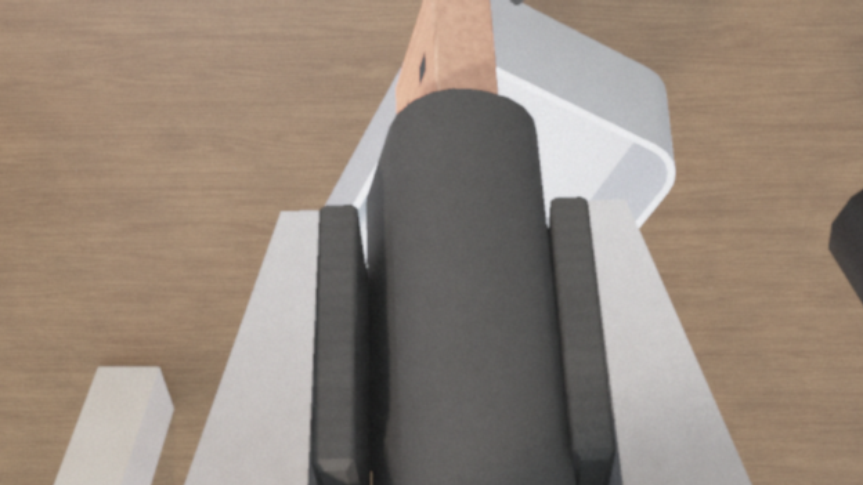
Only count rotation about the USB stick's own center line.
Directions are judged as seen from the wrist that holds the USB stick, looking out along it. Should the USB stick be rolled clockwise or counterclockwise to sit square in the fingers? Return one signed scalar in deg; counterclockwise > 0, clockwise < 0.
16.2
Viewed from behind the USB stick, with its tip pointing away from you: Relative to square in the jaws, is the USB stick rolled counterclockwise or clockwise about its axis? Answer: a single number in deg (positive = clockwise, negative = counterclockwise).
16.2
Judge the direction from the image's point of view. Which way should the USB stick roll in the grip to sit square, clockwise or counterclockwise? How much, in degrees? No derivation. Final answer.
Counterclockwise, 16.2°
